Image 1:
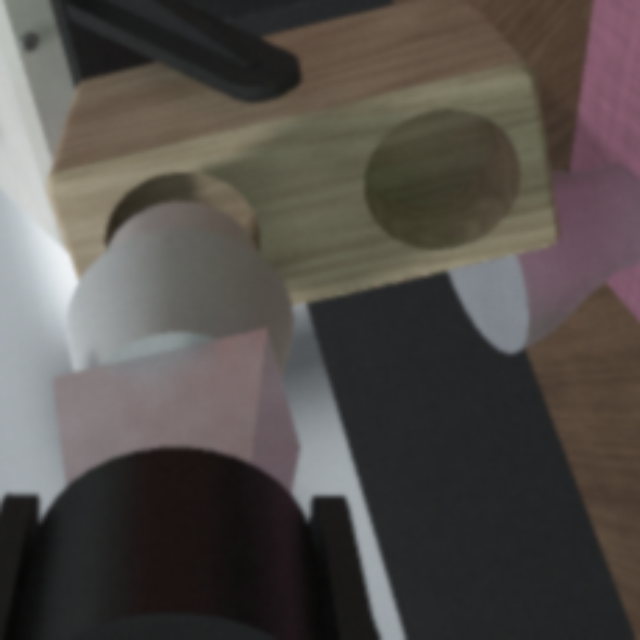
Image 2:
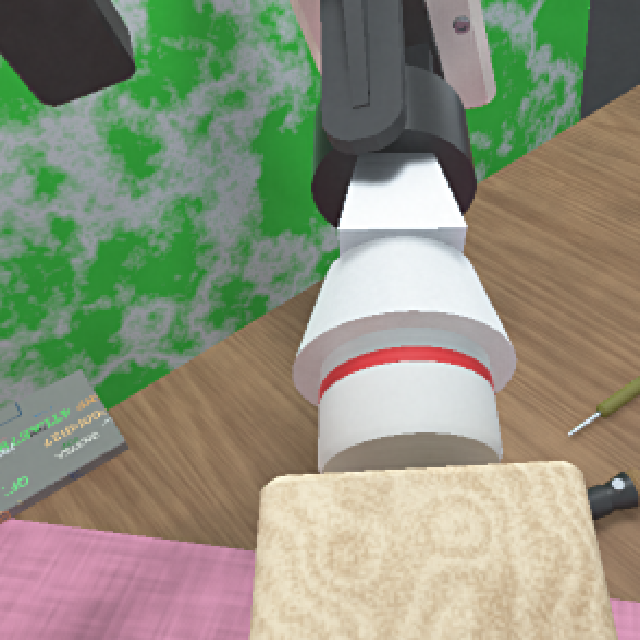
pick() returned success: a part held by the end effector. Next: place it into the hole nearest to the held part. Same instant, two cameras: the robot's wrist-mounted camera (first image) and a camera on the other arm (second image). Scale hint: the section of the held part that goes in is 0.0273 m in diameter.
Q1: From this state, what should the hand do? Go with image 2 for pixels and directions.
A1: It's lined up and straight, so push it straight in.
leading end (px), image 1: (182,267)
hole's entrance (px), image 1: (183,241)
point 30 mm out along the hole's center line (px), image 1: (179,355)
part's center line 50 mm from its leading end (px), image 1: (175,513)
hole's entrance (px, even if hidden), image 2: (414,524)
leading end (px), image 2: (411,471)
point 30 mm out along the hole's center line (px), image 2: (403,340)
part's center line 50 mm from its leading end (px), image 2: (396,215)
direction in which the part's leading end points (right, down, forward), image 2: [0.08, 0.78, -0.63]
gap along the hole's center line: 7.7 mm
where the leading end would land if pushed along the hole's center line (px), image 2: (414,524)
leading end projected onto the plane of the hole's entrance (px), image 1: (183,241)
